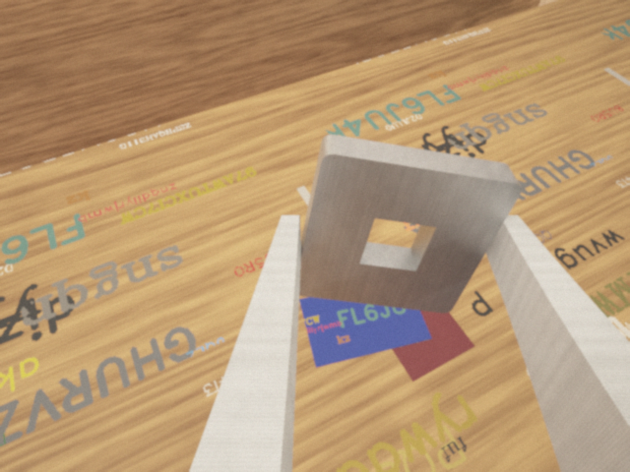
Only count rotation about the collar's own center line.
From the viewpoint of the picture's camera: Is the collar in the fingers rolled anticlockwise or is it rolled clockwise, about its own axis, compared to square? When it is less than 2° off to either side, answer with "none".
clockwise
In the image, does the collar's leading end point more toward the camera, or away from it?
away
